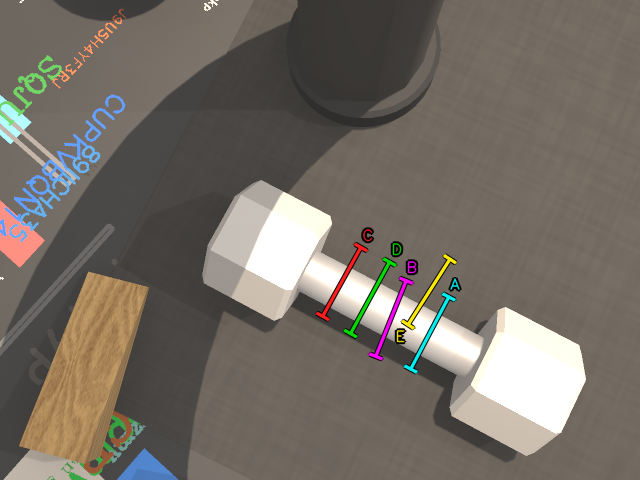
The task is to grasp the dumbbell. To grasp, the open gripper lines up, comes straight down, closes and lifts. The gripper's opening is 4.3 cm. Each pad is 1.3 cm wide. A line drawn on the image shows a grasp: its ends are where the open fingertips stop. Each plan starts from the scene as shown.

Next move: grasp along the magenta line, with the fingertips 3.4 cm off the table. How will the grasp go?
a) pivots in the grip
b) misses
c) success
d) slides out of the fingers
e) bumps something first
d

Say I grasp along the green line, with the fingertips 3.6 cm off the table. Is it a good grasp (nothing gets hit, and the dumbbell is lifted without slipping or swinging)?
No
